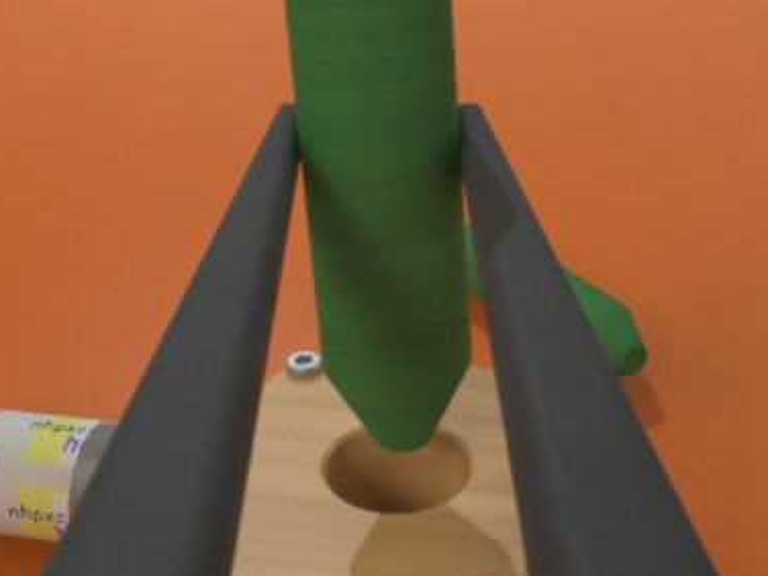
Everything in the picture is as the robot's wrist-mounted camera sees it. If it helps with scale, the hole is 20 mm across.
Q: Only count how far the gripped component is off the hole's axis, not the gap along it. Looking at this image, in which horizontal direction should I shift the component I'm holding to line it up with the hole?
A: To the left.
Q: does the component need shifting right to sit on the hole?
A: no
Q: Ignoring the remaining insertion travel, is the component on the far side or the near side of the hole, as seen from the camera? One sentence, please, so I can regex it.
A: It is on the near side.
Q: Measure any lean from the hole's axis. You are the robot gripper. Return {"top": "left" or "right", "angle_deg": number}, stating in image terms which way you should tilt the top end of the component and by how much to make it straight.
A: {"top": "right", "angle_deg": 2}
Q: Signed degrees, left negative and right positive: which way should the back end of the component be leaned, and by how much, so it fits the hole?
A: +2°
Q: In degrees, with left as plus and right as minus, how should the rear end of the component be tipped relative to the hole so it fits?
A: -2°
